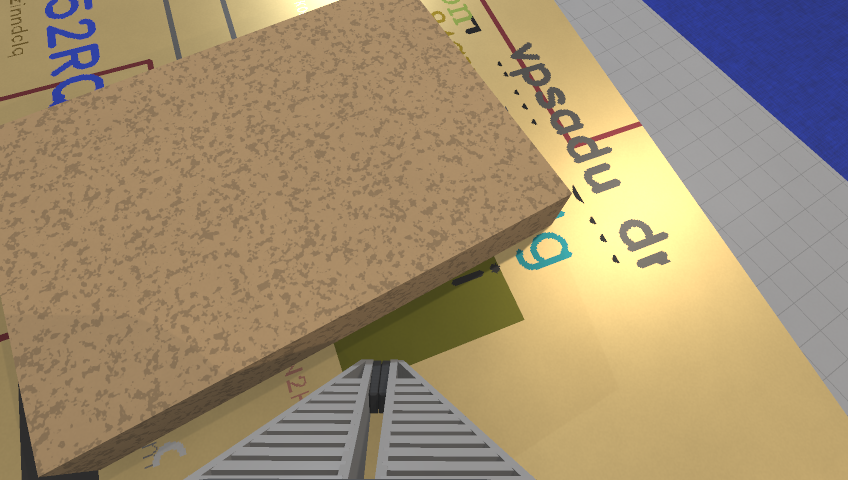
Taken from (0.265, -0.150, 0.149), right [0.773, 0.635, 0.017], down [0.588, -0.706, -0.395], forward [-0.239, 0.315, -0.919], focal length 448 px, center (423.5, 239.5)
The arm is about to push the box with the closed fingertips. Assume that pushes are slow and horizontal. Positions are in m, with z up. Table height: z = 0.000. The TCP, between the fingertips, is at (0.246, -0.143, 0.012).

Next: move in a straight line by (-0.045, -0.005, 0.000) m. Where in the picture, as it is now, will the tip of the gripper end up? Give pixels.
(266, 287)

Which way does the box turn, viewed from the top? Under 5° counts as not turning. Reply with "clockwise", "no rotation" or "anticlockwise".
clockwise

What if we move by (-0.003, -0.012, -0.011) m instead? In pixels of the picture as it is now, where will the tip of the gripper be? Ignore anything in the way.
(351, 399)

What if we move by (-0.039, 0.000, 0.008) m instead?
(282, 279)
